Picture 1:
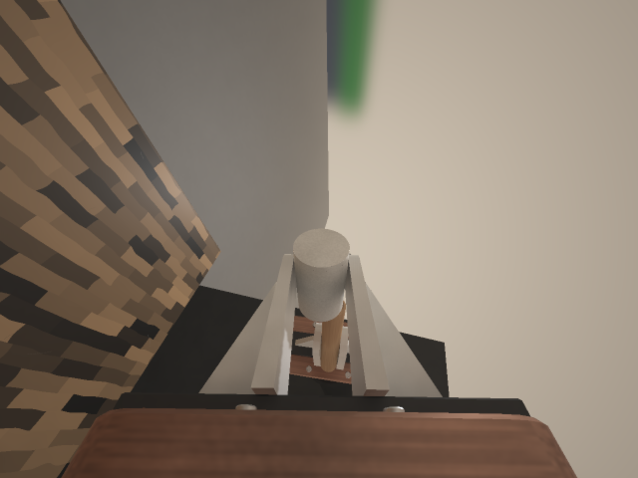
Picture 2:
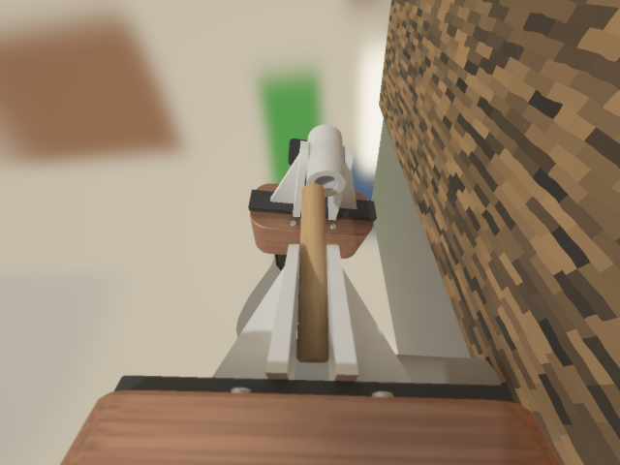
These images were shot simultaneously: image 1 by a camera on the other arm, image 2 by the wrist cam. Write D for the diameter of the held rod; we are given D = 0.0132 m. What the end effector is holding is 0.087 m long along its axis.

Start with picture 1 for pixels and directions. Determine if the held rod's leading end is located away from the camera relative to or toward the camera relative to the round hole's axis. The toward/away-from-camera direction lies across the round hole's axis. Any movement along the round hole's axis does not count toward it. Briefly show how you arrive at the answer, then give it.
Picture 1: tip at [334, 304], round hole at [320, 301]
Picture 2: tip at [313, 189], round hole at [325, 184]
Let g be the gap along the axis, d the offset away from picture 1's camera, and s the offset to the right in picture 1
s ≈ 7.9 mm
In picture 1 it looks 1.4 mm out along the axis: 0.55 g - 0.83 d + 0.05 s = 1.4
In picture 2 it looks 2.2 mm out along the axis: 0.76 g - 0.65 d - 0.09 s = 2.2
Solving: g = 6.5 mm, d = 3.1 mm
So: Away
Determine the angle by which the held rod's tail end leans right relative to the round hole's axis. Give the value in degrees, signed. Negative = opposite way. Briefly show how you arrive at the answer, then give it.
Tip at [334, 304]
50 mm back along its center line: [330, 343]
If it were straight, that would be at [331, 343]
The difference has a component of 0.7 px left
At about 1.41 px/mm, that's 0.7 / 1.41 = 0.5 mm
Its tail end leans asin(0.5 / 50) = 1° that way, so its tip points right
So: -1
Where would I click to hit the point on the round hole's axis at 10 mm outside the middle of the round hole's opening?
[320, 311]
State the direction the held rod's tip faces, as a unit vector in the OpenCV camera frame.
[0.01, -0.75, -0.66]
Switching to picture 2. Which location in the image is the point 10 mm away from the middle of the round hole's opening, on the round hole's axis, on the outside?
[326, 197]
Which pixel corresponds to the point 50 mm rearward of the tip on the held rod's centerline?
[313, 271]
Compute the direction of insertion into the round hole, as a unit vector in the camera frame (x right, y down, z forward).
[0.02, -0.88, 0.48]
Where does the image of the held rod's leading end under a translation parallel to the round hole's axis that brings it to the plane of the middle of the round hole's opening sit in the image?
[313, 180]
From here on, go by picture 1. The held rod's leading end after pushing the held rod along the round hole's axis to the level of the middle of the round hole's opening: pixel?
[335, 297]
